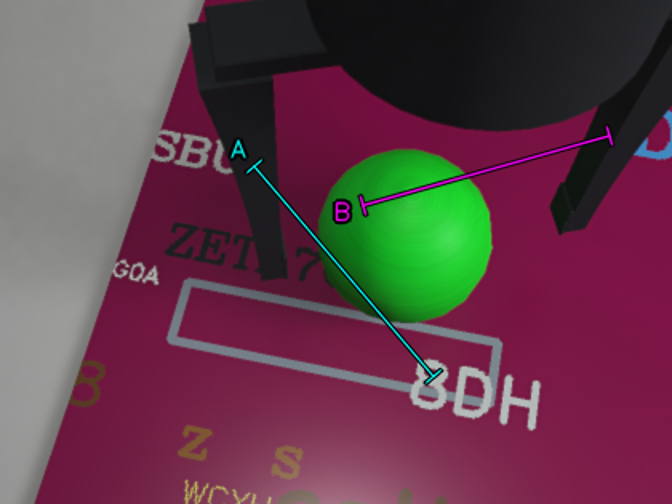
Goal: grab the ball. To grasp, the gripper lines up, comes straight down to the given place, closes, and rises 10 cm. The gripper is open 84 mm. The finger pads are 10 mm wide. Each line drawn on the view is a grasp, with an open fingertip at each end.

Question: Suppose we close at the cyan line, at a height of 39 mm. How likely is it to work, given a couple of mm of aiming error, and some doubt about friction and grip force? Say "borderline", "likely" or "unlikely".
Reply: unlikely
